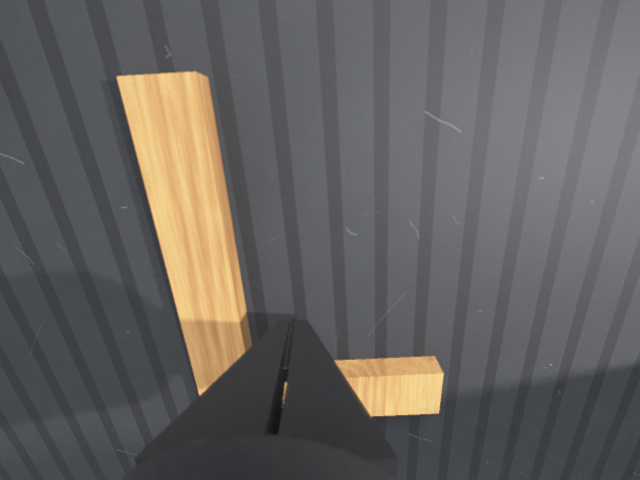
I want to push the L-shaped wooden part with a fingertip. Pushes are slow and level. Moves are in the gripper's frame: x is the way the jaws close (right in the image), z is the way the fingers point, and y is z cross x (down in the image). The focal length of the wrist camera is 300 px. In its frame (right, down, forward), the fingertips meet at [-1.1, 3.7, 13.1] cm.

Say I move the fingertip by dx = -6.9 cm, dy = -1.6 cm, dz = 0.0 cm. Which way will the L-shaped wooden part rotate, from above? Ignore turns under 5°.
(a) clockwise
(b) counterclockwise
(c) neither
c
